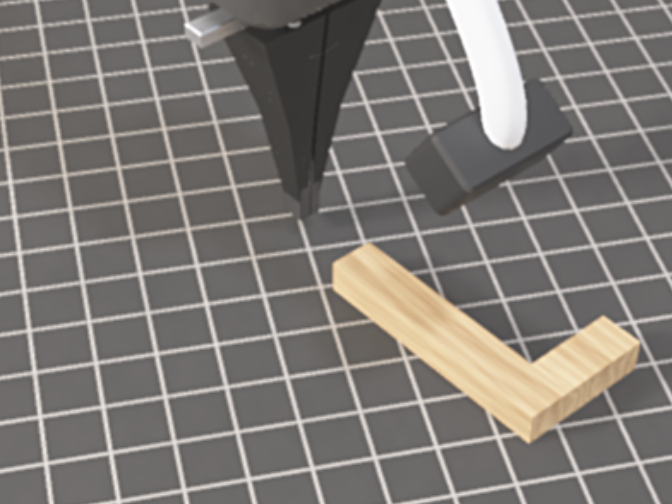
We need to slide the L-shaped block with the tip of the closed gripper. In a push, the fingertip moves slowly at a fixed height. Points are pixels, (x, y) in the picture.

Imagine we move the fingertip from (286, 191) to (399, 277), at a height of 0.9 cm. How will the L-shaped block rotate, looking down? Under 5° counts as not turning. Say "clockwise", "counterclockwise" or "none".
none
